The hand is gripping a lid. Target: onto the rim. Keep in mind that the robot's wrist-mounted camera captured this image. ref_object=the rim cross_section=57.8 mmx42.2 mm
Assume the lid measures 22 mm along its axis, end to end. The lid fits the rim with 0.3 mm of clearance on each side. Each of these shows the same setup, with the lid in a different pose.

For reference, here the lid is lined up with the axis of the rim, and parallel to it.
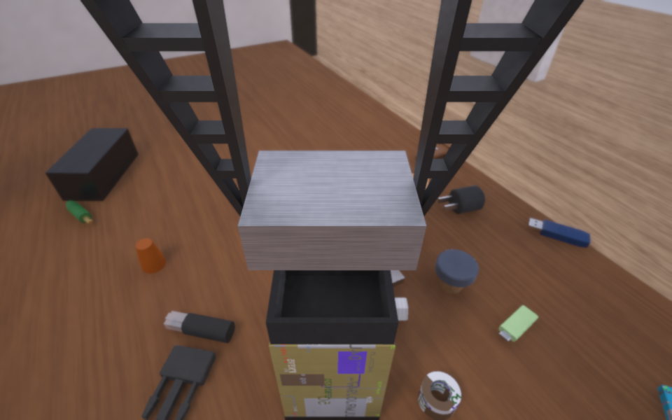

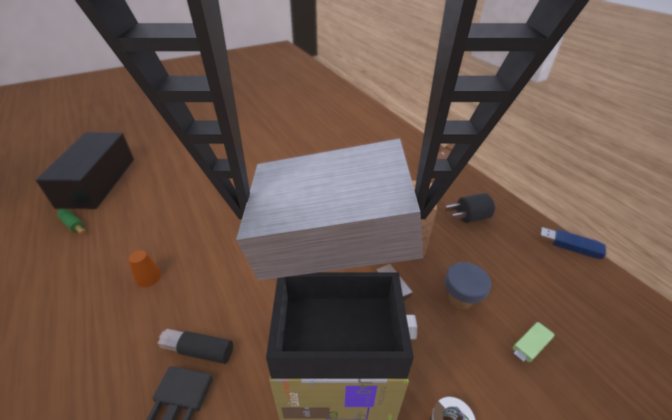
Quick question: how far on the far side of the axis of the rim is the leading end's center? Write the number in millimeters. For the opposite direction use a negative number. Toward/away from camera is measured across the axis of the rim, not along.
18
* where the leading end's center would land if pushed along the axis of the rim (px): [337, 278]

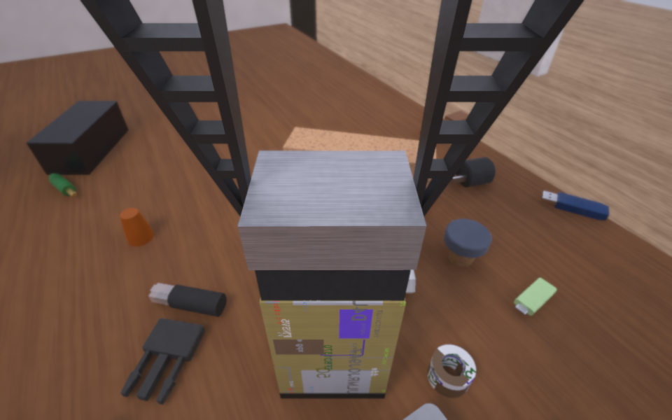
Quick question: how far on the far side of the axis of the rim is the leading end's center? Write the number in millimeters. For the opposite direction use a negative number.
0
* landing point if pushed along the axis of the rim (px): [332, 230]

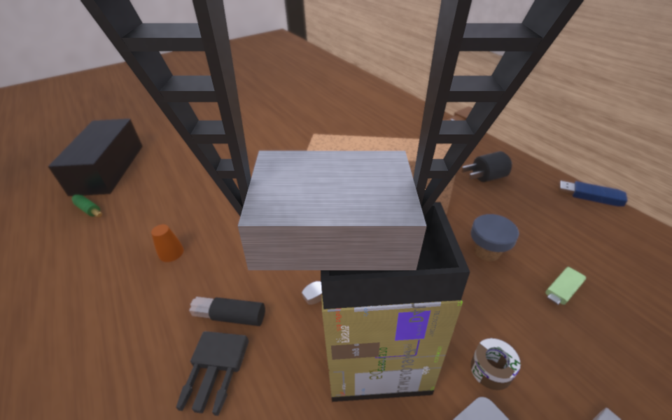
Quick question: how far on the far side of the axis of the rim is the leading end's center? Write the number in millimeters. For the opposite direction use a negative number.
-3
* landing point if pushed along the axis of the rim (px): [333, 242]

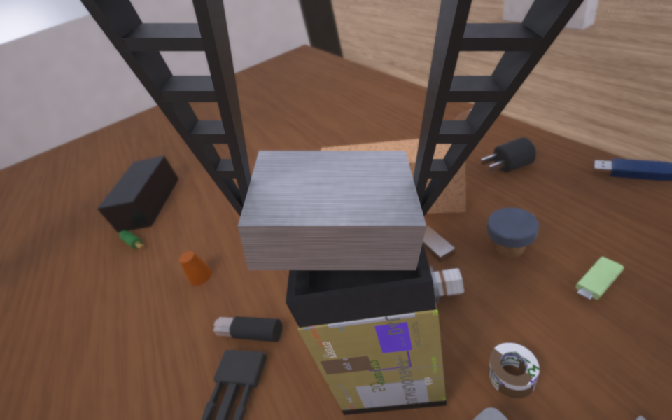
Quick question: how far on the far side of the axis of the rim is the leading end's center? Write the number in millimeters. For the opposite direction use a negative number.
3
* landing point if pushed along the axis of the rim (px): [339, 251]

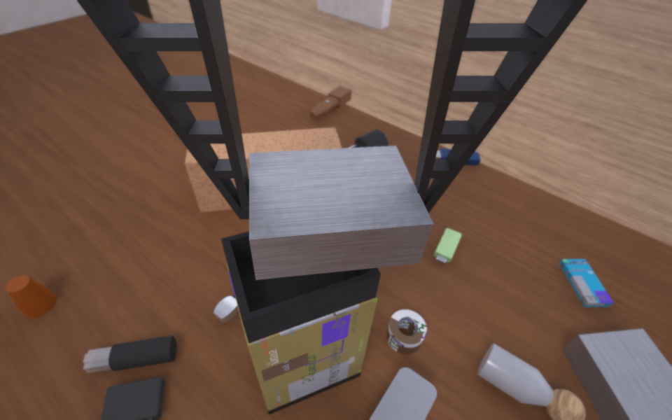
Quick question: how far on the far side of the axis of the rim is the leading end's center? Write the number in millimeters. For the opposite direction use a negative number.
4
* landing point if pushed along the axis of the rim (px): [329, 247]

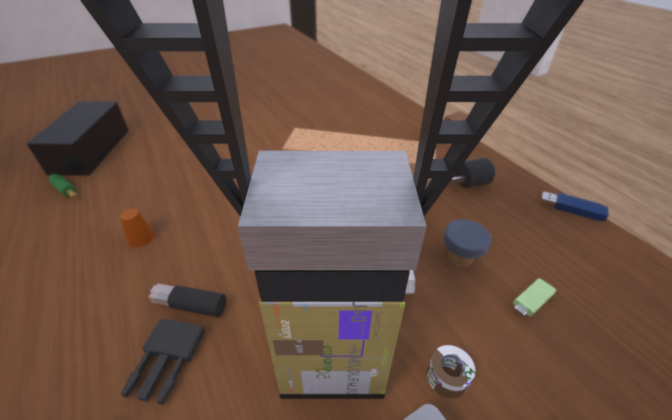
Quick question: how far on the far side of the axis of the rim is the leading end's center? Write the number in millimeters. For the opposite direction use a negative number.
0
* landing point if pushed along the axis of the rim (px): [332, 232]

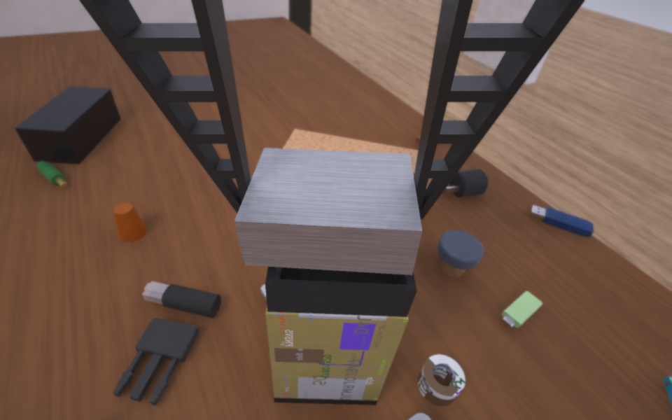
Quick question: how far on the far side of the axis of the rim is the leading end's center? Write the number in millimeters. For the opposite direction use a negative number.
2
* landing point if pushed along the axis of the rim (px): [330, 241]
